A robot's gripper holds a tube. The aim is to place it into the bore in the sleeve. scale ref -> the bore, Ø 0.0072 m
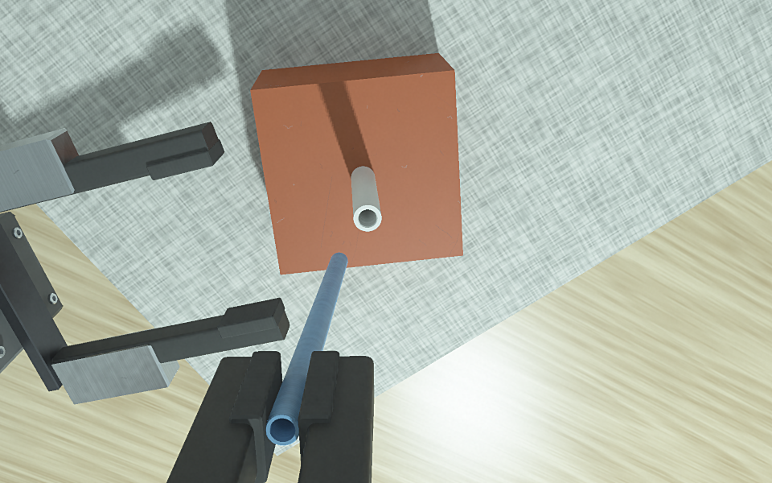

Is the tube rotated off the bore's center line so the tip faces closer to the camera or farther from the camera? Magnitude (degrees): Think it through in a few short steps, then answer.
Tip at x=339, y=260
50 mm back along its center line: x=326, y=299
If it were straight, that would be at x=339, y=328
The difference has a component of 27.5 px closer to the camera
At about 2.83 px/mm, that's 27.5 / 2.83 = 9.7 mm
Its rear end leans asin(9.7 / 50) = 11° that way, so its tip points farther from the camera
Answer: farther, 11 deg
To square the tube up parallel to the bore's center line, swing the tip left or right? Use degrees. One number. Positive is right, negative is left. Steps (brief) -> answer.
Tip at x=339, y=260
50 mm back along its center line: x=326, y=299
If it were straight, that would be at x=339, y=328
The difference has a component of 11.5 px left
At about 3.23 px/mm, that's 11.5 / 3.23 = 3.6 mm
Its rear end leans asin(3.6 / 50) = 4° that way, so its tip points right
Answer: -4
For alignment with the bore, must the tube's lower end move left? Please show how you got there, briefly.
Tip at x=339, y=260, bore at x=367, y=218
Gap along the axis ≈ 12.7 mm
Pushed straight in, it lands at x=339, y=247
Its miss has a component of 30.1 px left
Scale that way ≈ 2.55 px/mm
Offset = 30.1 / 2.55 = 11.8 mm
Answer: no
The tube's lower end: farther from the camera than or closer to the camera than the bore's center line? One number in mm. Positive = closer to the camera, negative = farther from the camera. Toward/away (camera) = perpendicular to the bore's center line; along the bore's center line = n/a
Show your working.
Tip at x=339, y=260, bore at x=367, y=218
Gap along the axis ≈ 12.7 mm
Pushed straight in, it lands at x=339, y=247
Its miss has a component of 27.5 px farther from the camera
Scale that way ≈ 2.35 px/mm
Offset = 27.5 / 2.35 = 11.7 mm
Answer: -11.7
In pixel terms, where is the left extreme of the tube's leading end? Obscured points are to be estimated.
x=330, y=261
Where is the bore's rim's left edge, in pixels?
x=358, y=218
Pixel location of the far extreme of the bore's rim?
x=368, y=226
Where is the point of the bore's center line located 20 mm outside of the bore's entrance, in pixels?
x=369, y=238
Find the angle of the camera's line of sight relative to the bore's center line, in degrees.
21 deg
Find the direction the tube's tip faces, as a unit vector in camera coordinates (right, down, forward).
[0.01, -0.21, 0.98]
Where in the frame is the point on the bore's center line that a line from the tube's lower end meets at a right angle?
x=368, y=230
